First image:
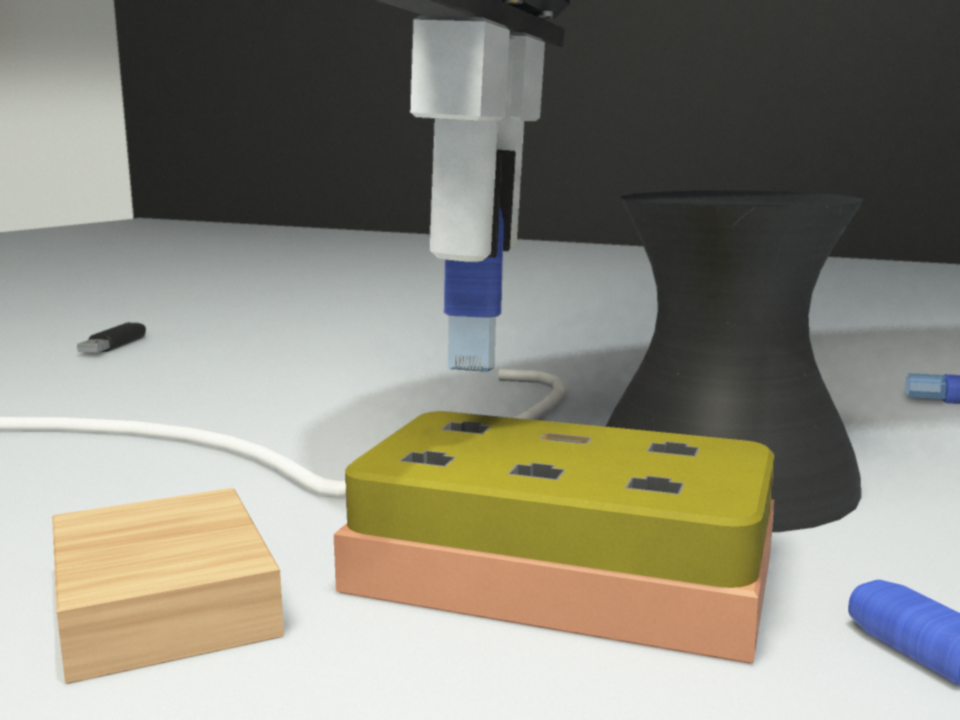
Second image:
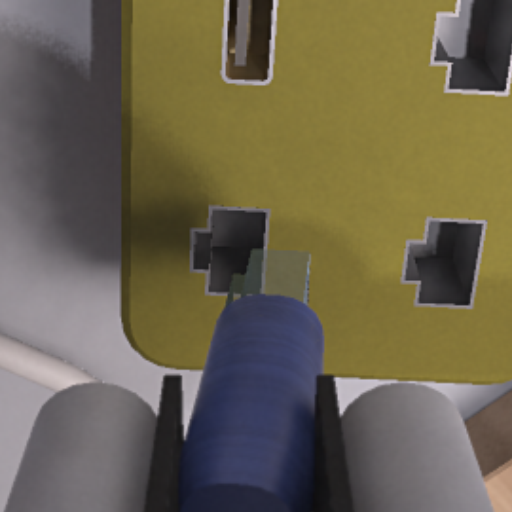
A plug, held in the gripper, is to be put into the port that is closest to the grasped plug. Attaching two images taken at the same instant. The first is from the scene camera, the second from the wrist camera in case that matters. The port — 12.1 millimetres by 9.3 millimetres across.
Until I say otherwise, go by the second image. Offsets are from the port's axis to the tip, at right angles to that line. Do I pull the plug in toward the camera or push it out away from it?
Push it out away from the camera, 3.4 mm.

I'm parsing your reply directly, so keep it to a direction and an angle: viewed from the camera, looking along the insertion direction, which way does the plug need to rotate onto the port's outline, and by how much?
clockwise 3.2°

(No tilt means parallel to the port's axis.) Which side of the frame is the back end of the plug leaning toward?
Left

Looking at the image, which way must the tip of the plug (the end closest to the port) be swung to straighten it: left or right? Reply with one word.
left

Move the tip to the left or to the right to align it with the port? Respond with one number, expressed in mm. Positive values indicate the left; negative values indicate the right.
5.4

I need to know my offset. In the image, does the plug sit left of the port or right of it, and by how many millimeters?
Right of it, 5.4 mm
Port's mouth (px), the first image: [466, 428]
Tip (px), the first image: [471, 368]
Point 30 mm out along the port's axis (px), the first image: [465, 326]
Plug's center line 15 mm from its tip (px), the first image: [472, 315]
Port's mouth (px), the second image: [236, 252]
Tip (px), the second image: [280, 294]
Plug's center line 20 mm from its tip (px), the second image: [265, 383]
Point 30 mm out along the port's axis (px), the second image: [233, 367]
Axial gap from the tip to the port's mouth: 19.1 mm
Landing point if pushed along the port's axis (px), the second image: [277, 228]
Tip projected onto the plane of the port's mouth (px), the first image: [471, 434]
